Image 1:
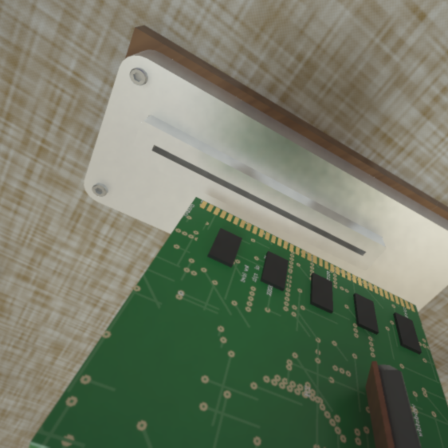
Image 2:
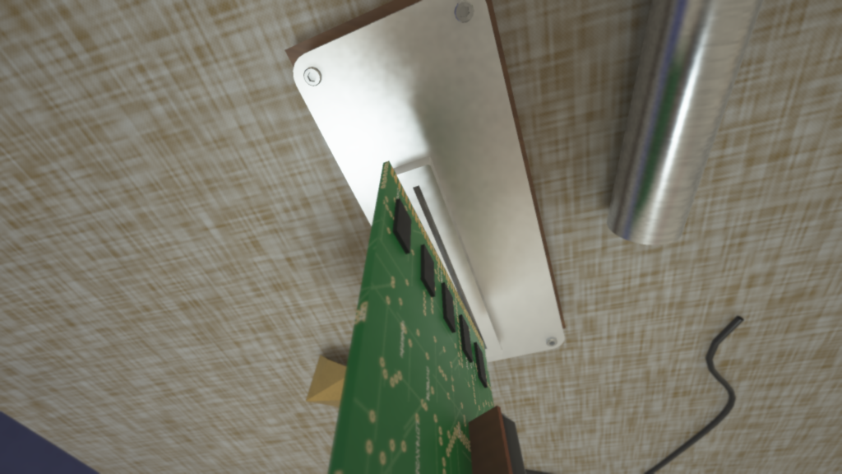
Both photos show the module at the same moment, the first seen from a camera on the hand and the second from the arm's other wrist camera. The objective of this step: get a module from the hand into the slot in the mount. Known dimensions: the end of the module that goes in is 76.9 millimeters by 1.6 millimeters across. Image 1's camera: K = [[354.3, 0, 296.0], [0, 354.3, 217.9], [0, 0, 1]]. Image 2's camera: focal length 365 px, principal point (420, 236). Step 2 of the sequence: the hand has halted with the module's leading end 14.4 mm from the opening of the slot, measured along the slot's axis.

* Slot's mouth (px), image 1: (268, 205)
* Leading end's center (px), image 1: (312, 256)
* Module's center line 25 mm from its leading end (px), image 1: (310, 317)
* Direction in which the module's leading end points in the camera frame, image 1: [0.06, -0.50, 0.86]
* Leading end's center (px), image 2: (443, 271)
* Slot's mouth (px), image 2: (455, 280)
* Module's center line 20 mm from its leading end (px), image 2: (447, 327)
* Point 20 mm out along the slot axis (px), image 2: (459, 324)
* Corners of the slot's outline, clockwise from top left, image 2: (413, 190), (420, 188), (486, 346), (481, 348)
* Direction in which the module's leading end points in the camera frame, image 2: [0.00, -0.62, 0.78]
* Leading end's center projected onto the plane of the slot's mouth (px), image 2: (442, 243)
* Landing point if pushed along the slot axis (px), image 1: (310, 229)
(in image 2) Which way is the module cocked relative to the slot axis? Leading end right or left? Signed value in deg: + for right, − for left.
-1
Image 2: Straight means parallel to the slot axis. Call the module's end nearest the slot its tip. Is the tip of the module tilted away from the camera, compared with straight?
No
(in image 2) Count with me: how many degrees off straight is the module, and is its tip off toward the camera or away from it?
4 degrees, toward the camera.
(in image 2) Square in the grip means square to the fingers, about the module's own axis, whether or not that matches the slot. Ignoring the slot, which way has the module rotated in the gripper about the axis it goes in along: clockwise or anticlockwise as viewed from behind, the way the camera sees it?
clockwise
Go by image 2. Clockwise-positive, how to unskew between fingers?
-27°
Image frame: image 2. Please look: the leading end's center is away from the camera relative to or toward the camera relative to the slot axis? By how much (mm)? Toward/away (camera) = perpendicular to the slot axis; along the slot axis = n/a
Toward, 16 mm
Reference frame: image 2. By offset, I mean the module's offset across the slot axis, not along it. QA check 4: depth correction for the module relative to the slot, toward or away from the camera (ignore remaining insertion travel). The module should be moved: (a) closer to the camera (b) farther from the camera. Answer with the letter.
b
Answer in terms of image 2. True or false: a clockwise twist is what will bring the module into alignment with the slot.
True
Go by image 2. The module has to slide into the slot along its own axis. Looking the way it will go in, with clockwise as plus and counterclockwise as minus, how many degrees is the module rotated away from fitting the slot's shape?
-2°
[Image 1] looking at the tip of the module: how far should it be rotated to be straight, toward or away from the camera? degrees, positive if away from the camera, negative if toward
-2°
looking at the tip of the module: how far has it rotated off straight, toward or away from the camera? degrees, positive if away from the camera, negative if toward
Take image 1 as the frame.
+2°
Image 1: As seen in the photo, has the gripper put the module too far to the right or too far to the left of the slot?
It has put it too far to the right.
